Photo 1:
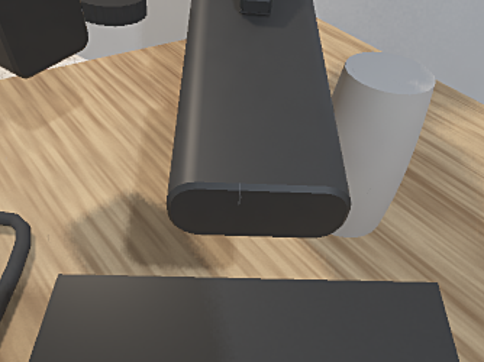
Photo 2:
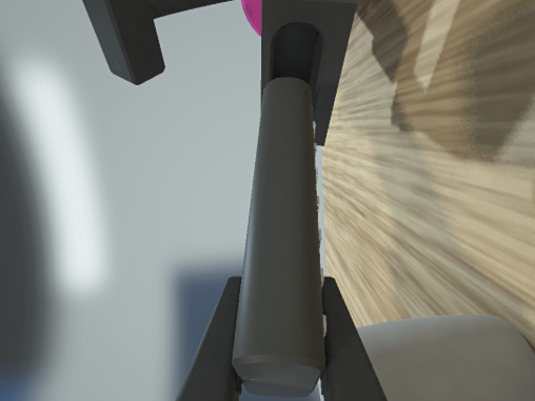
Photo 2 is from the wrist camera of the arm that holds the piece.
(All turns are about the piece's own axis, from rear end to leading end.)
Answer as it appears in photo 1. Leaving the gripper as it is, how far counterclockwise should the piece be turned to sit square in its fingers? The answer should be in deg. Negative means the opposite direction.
0.0

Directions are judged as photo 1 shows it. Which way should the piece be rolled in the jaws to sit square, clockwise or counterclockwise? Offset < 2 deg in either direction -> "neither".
neither
